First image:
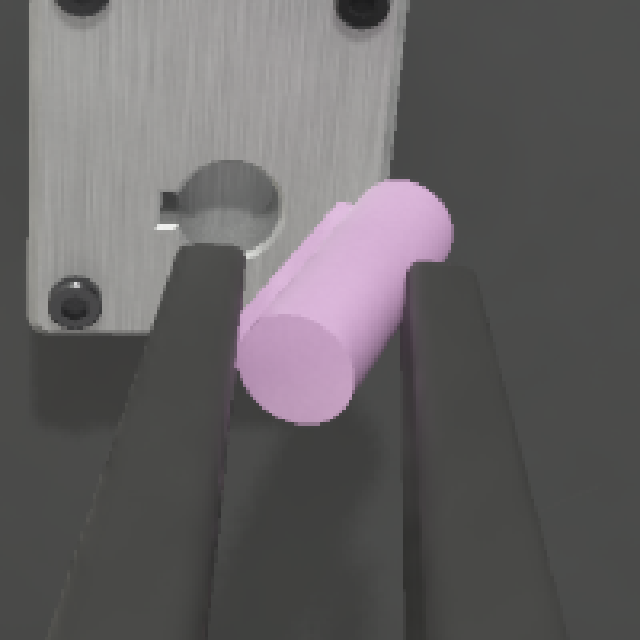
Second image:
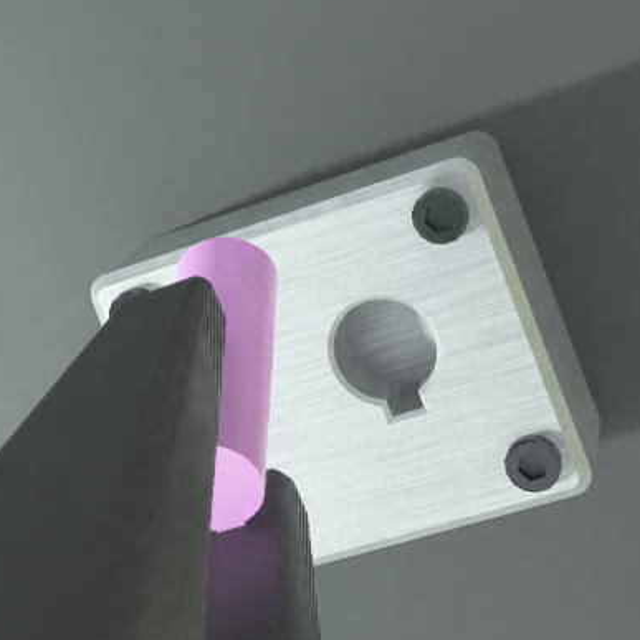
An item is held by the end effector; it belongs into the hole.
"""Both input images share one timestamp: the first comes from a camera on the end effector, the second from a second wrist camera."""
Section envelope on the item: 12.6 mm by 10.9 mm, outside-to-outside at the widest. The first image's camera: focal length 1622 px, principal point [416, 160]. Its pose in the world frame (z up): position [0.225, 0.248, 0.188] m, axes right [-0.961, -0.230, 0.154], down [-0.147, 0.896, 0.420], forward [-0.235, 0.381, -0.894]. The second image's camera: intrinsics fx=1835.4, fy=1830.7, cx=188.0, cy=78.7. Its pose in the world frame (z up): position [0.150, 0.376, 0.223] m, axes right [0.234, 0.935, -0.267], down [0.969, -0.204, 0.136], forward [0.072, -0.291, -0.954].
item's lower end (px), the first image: [402, 228]
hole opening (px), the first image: [228, 211]
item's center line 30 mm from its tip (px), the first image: [298, 365]
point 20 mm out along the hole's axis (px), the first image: [238, 298]
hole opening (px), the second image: [383, 351]
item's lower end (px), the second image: [226, 278]
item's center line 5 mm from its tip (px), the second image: [223, 308]
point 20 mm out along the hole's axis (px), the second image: [352, 404]
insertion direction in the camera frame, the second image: [0.27, -0.14, 0.95]
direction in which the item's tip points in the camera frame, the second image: [0.08, -0.54, 0.84]
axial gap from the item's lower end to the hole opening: 19 mm
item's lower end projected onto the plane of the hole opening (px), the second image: [267, 238]
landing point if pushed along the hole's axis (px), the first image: [378, 151]
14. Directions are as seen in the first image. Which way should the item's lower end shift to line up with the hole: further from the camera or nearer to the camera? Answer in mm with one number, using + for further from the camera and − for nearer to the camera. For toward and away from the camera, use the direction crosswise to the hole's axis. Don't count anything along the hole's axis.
+4
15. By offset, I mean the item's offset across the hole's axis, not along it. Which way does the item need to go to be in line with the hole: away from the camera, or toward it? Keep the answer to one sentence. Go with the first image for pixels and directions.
It needs to go away from the camera.
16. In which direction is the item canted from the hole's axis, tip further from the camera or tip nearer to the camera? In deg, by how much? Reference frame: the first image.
further, 7 degrees
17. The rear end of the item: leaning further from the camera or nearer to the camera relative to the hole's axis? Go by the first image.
nearer
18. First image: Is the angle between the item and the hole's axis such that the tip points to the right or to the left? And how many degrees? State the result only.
right, 25 degrees
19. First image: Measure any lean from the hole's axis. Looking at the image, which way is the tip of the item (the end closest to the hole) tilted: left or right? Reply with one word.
right
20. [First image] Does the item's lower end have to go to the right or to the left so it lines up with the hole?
left
